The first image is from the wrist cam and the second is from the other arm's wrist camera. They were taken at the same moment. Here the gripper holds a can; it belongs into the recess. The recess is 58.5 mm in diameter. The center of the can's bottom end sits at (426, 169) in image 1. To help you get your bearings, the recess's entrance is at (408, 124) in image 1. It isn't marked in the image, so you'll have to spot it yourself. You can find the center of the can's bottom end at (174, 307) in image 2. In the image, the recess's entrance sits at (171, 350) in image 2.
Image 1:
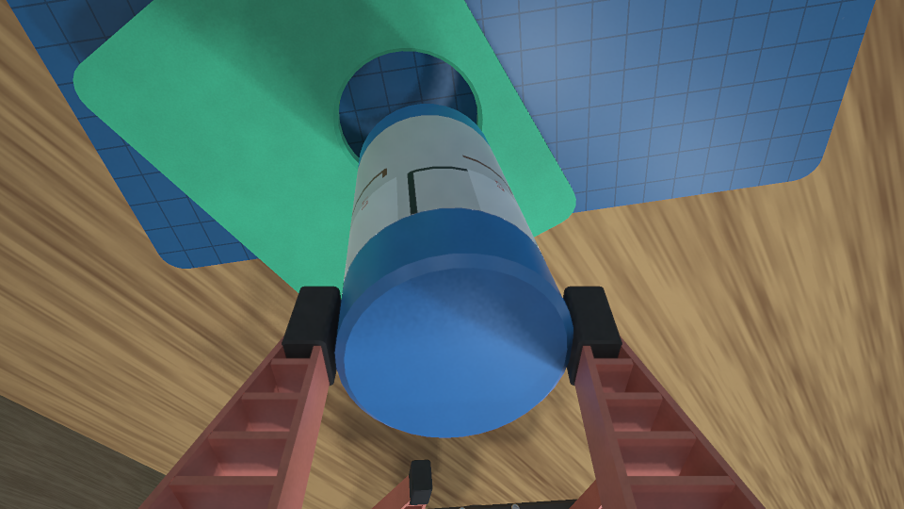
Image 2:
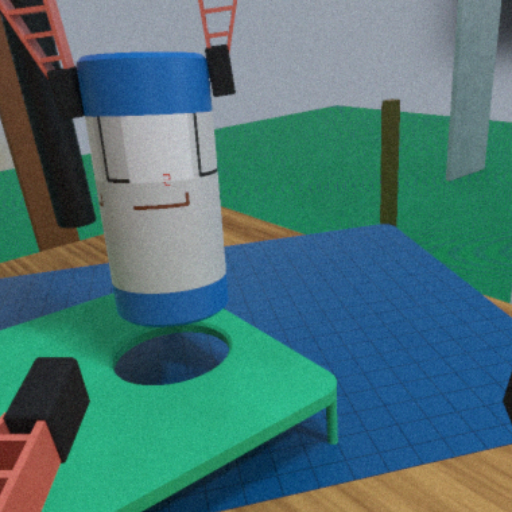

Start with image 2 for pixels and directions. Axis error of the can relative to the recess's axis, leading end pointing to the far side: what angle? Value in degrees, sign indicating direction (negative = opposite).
-6
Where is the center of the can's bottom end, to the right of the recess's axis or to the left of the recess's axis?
Right
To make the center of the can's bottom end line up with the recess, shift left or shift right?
Left
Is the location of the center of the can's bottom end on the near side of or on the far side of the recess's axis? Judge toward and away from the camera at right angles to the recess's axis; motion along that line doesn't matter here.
Near side
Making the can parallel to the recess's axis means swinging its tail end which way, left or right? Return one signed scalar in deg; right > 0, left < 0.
-3
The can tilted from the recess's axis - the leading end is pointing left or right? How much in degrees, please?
Left, 3 deg
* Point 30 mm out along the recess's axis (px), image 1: (409, 157)
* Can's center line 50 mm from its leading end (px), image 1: (436, 231)
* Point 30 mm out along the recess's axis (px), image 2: (160, 296)
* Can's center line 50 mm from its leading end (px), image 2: (160, 201)
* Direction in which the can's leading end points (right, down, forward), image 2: [0.03, 0.93, 0.38]
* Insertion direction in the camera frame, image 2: [0.06, 0.88, 0.48]
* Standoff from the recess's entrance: 26.6 mm
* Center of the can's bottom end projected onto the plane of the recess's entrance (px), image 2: (182, 355)
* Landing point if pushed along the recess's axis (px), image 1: (424, 138)
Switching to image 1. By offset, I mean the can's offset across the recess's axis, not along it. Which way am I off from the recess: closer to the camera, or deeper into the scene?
Deeper into the scene.
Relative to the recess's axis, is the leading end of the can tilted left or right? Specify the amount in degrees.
Left, 2 deg
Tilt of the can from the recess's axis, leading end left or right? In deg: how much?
Left, 2 deg
